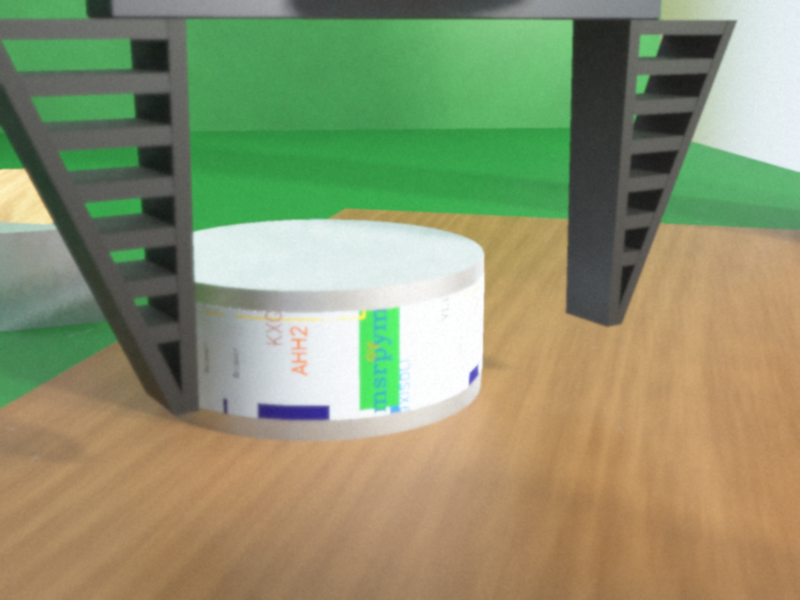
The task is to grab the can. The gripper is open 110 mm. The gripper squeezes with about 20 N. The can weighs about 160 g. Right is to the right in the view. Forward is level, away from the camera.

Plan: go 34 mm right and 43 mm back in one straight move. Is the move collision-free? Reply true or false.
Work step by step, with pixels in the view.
Path of the gripper's tip: (408, 355) to (589, 424)
Height above the table: 17 mm to 17 mm
Nothing is in the way.
Answer: true
